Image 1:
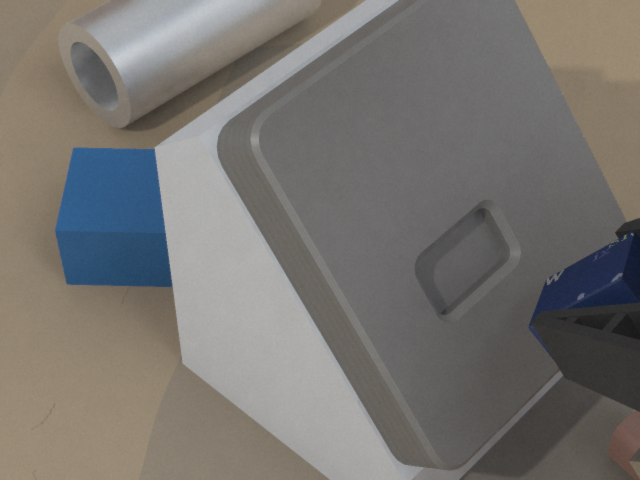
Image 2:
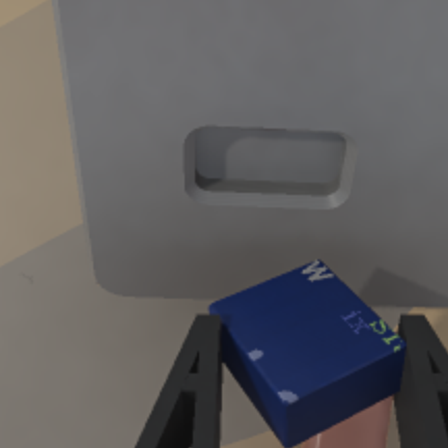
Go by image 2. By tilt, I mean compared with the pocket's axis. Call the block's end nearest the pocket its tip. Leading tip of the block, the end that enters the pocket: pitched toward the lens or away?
Away

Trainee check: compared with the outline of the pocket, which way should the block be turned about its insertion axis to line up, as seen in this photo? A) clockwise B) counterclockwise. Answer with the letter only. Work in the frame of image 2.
A

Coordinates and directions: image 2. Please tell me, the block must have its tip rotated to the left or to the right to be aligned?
To the right.

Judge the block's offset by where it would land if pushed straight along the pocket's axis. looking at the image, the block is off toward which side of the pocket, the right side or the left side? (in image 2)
the left side

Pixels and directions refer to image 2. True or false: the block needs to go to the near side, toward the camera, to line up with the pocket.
True

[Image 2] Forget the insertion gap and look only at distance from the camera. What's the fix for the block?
Move it toward the camera.
